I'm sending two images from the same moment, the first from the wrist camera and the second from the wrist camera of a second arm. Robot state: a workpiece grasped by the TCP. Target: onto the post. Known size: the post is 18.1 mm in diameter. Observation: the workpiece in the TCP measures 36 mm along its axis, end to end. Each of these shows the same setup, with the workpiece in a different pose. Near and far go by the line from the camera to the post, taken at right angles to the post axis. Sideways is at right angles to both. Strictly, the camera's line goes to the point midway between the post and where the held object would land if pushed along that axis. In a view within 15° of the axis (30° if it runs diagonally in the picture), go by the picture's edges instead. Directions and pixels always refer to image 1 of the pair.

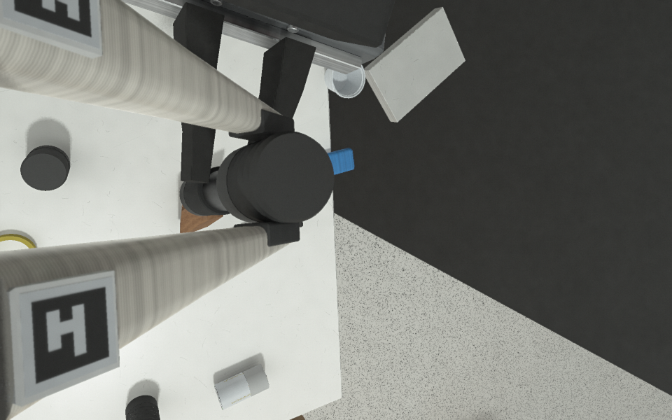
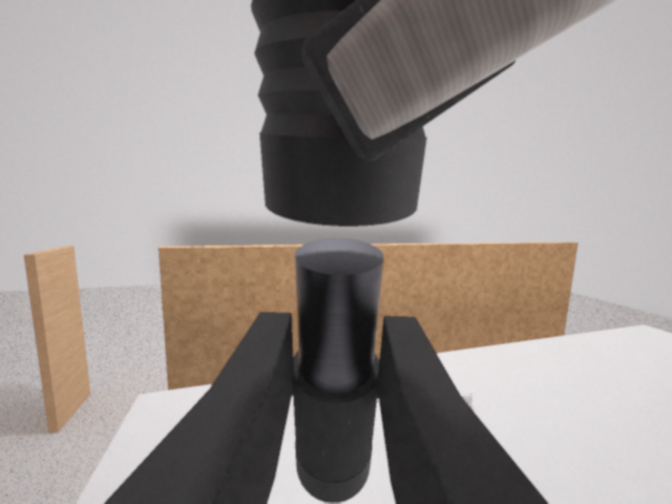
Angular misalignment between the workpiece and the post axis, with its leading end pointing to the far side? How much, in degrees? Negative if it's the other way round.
0.0
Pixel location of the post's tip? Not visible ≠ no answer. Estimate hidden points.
(244, 186)
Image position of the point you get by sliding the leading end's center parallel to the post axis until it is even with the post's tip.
(244, 186)
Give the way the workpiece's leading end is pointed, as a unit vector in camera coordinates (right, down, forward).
[-0.51, 0.02, 0.86]

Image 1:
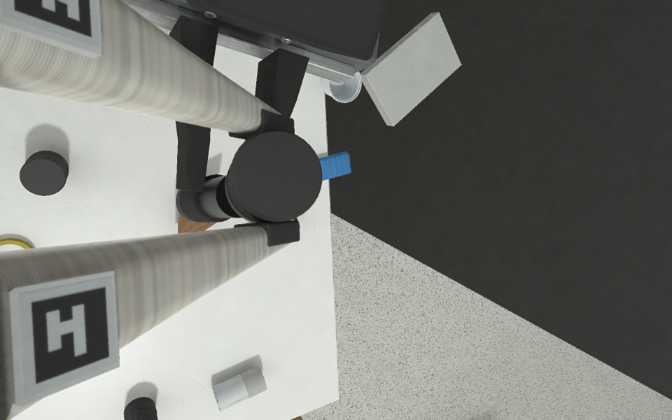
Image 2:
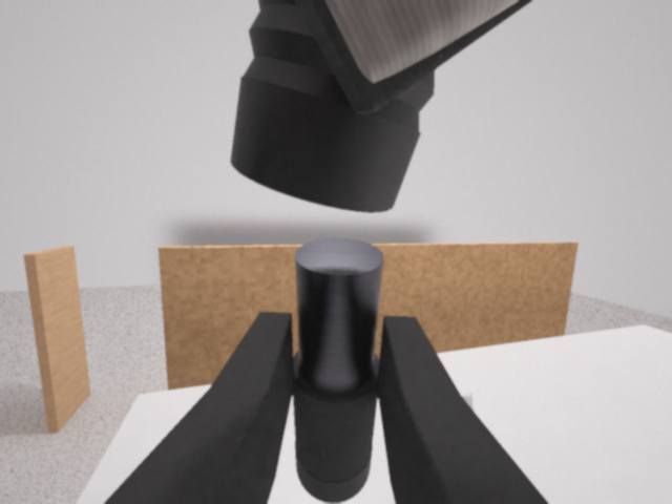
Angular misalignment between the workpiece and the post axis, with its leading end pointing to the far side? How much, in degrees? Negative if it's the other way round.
13.8
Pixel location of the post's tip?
(238, 195)
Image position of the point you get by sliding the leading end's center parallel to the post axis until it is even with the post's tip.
(250, 189)
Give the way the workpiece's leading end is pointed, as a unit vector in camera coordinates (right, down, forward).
[-0.28, 0.05, 0.96]

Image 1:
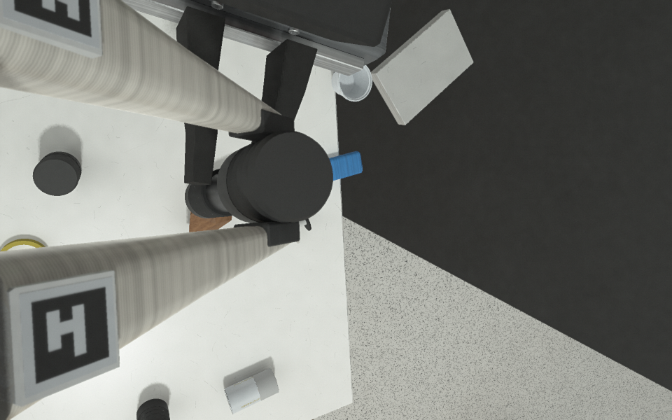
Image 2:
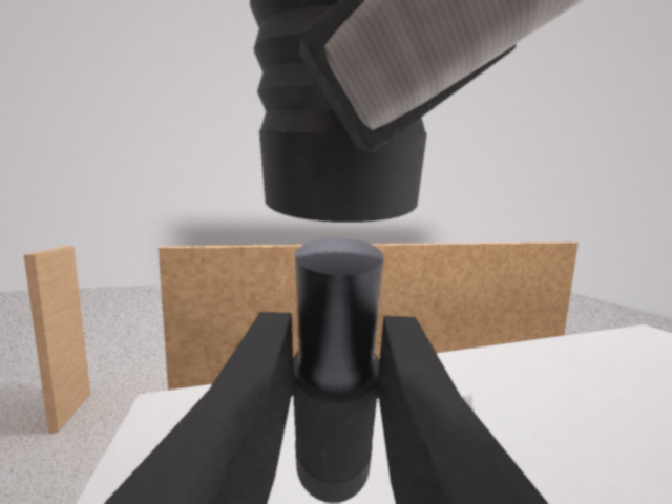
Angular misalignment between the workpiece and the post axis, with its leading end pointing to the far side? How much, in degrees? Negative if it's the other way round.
-0.3
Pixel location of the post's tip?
(246, 187)
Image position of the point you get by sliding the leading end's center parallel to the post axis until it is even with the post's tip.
(245, 187)
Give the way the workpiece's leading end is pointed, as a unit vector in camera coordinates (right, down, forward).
[-0.49, 0.03, 0.87]

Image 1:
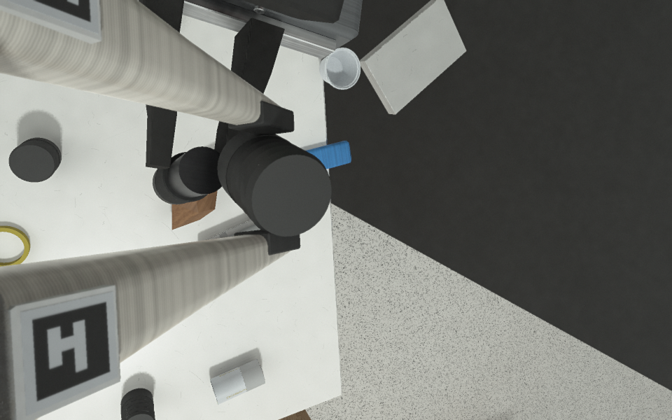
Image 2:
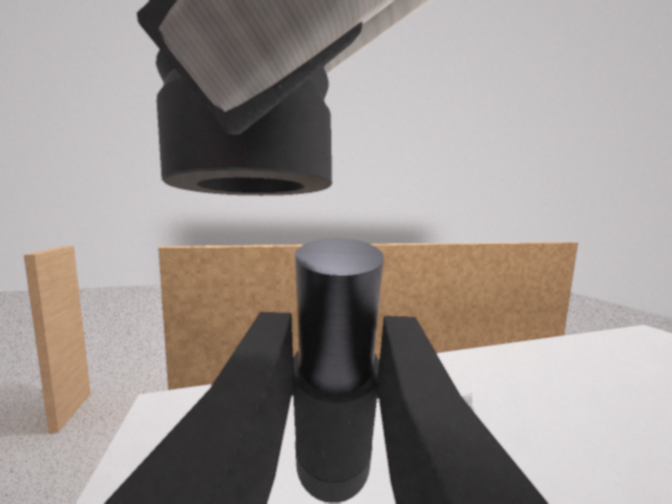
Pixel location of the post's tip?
(203, 170)
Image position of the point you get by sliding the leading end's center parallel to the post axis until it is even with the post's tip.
(244, 170)
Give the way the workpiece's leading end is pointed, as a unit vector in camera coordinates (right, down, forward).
[-0.46, -0.33, 0.83]

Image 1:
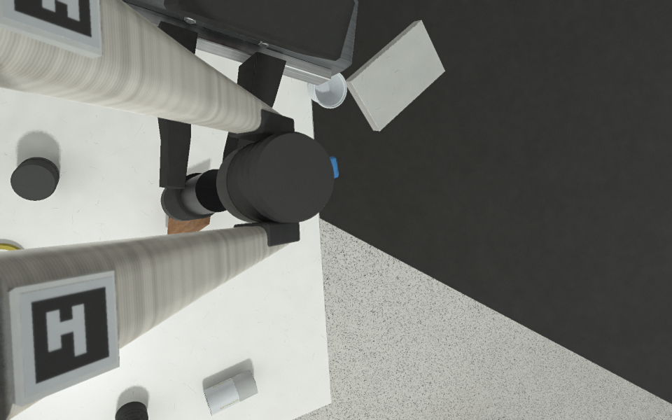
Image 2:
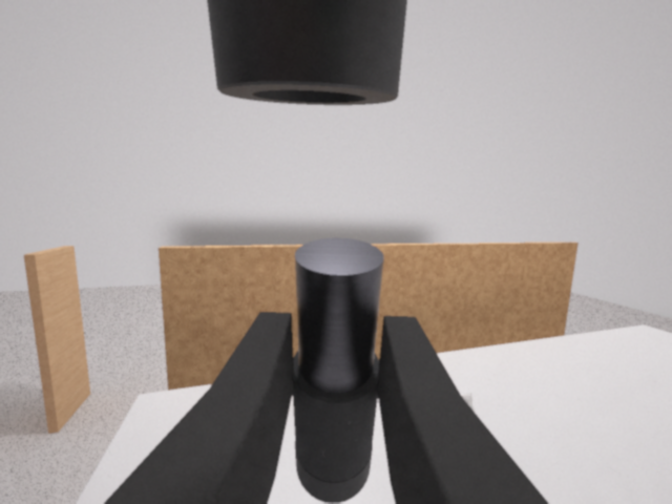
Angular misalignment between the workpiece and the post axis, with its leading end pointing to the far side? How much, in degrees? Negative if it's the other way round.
0.8
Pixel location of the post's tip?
(217, 190)
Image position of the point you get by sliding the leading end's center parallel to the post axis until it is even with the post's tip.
(230, 190)
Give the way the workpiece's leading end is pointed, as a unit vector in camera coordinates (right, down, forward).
[-0.51, 0.02, 0.86]

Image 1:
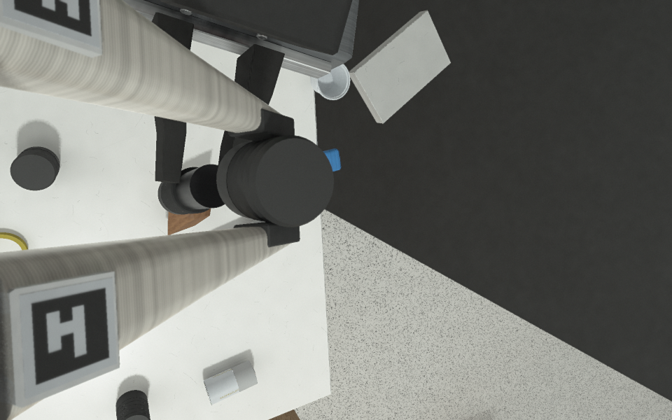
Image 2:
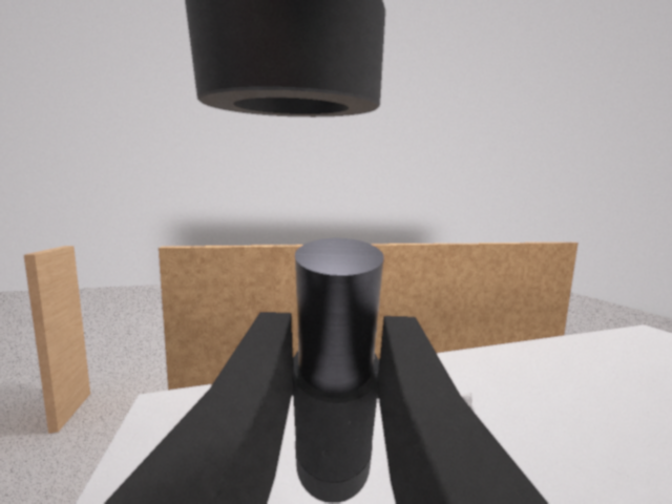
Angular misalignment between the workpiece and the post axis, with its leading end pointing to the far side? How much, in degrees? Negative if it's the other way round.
1.3
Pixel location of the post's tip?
(212, 186)
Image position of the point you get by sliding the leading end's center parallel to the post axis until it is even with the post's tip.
(232, 184)
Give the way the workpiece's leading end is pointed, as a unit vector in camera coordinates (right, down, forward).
[-0.51, -0.07, 0.86]
